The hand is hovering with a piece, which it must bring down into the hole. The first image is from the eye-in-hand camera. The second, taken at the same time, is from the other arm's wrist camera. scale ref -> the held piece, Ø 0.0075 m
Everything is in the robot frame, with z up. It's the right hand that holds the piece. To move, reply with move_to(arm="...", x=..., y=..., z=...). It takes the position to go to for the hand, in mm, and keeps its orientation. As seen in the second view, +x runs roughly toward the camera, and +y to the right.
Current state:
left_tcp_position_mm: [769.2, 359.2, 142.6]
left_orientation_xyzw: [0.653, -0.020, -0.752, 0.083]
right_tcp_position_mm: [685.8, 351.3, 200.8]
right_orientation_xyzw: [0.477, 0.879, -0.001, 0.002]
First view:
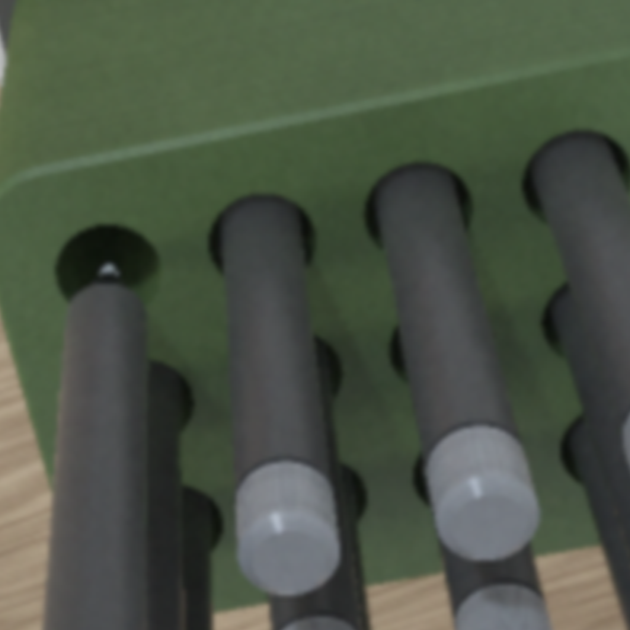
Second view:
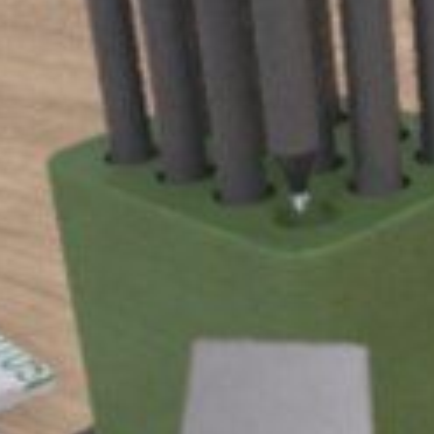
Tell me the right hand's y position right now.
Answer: 351.3 mm
